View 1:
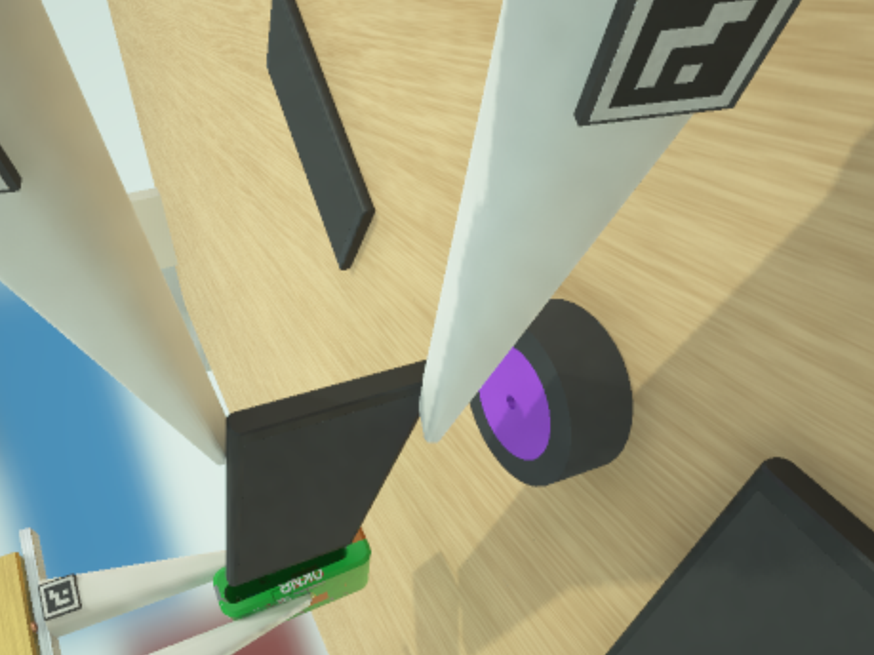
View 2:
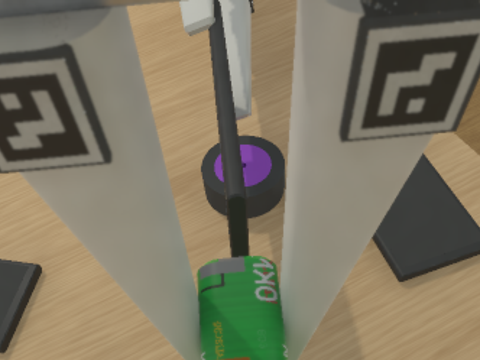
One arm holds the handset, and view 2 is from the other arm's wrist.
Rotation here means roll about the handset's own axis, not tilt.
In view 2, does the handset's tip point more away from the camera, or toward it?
Toward

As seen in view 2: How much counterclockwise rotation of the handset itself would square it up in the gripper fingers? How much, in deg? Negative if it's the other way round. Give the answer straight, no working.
17
